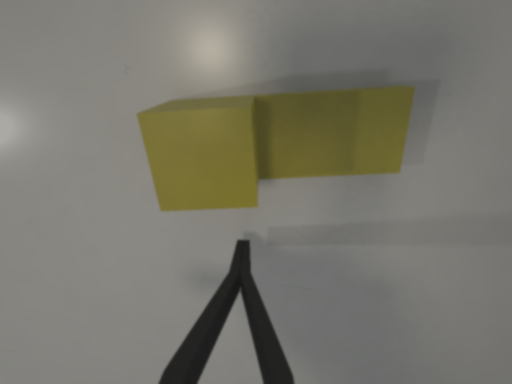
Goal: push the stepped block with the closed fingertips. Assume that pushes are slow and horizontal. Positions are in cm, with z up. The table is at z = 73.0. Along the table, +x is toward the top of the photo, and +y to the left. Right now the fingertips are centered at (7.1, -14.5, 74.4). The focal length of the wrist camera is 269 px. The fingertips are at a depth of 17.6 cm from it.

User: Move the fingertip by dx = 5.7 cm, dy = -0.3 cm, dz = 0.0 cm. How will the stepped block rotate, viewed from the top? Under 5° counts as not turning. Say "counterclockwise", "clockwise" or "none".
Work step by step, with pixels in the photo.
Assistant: The push goes from (243, 249) to (247, 168).
In the photo, it goes mostly up.
The center of mass is at (247, 144).
The push's line passes through the center of mass.
Pushing up, through the center of mass, slides it with almost no turn.
Answer: none

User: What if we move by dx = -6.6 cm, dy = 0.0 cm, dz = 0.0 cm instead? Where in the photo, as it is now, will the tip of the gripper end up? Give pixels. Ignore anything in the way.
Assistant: (245, 319)

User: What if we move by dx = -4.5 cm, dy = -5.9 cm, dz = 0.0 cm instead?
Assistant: (325, 300)
